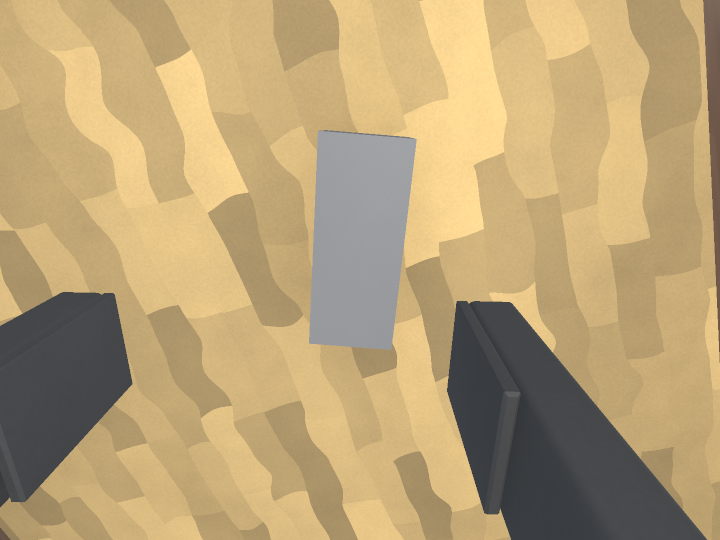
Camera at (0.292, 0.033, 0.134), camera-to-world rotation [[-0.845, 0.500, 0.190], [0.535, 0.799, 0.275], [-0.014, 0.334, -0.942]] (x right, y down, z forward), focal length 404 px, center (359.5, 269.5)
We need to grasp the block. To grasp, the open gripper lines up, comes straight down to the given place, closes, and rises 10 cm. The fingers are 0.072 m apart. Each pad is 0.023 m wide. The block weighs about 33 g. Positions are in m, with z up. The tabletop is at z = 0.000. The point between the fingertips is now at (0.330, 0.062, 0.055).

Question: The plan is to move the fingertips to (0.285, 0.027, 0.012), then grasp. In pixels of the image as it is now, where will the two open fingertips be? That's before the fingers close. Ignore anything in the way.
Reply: (246, 90) and (506, 95)

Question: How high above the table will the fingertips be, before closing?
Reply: 0.012 m

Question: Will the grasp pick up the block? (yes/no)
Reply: no

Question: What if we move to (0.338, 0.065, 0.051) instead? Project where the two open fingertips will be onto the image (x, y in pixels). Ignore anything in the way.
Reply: (120, 356) and (424, 363)

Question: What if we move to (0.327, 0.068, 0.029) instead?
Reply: (201, 305) and (454, 311)

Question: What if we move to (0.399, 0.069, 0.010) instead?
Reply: (69, 379) and (267, 384)

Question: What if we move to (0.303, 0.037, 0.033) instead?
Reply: (185, 164) and (483, 170)
